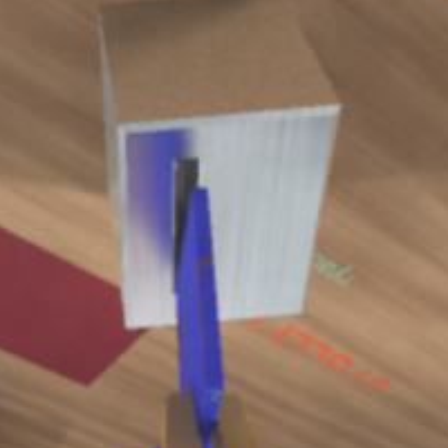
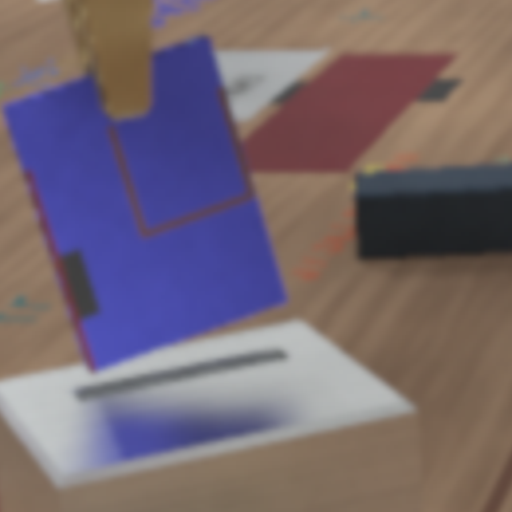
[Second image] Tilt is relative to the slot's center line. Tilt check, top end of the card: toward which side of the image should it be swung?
Right
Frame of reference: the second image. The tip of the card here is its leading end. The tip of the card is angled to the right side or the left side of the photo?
It is angled to the right side.
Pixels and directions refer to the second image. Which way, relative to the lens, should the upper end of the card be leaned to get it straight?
Toward the lens
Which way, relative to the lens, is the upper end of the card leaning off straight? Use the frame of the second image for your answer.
Away from the lens
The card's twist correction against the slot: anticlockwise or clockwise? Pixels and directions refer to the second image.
The twist correction is anticlockwise.
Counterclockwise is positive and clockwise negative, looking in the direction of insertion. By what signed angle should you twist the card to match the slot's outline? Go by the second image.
+4°
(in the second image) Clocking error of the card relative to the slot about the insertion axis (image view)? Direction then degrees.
CW 4 deg
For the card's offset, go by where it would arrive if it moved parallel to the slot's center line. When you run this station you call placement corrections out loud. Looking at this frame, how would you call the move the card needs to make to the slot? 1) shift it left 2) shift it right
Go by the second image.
1
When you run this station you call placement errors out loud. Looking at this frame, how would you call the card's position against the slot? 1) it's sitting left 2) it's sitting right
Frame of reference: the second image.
2
